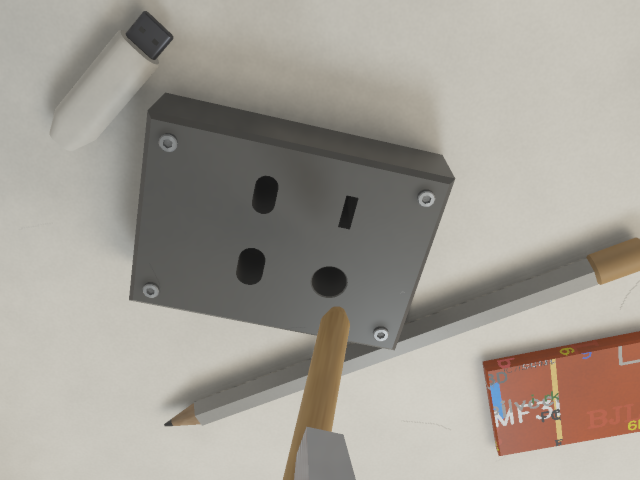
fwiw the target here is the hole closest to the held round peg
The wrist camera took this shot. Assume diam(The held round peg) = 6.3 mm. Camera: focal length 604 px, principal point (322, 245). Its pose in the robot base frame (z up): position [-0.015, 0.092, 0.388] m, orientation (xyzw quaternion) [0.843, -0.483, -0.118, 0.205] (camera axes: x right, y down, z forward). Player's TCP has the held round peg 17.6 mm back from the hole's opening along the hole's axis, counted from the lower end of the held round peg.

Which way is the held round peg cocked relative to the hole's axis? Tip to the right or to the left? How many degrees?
9 degrees right
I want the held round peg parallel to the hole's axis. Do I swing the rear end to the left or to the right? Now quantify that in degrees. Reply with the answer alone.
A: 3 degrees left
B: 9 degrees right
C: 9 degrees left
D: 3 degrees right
B
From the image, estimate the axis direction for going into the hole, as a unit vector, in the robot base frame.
[0.00, 0.00, -1.00]
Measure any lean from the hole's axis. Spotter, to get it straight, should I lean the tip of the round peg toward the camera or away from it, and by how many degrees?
Away from the camera, 4°
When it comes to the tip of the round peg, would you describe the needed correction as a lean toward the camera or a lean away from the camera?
Away
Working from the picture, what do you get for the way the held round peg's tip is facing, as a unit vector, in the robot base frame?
[0.15, -0.09, -0.99]
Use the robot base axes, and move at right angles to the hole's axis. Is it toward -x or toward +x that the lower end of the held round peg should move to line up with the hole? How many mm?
3.2 mm -x
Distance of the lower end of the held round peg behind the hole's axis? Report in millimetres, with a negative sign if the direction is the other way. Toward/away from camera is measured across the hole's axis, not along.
-2.7
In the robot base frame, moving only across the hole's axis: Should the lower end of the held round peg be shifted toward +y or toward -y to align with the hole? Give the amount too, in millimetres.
0.0 mm
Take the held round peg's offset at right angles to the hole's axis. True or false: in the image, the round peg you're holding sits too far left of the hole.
False
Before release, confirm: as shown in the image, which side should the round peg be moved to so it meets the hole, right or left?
Left
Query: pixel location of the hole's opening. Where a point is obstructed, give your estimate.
(329, 282)
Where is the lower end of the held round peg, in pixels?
(337, 312)
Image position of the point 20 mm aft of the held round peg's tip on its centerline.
(324, 378)
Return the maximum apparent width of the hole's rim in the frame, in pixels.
35
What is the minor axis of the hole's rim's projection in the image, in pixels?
30
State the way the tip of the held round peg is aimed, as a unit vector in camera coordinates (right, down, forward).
[0.15, -0.53, 0.84]
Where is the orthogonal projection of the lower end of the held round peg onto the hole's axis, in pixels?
(330, 323)
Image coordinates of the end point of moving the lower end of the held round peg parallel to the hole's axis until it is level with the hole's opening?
(335, 272)
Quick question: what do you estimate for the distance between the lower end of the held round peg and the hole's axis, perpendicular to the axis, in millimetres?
3.2
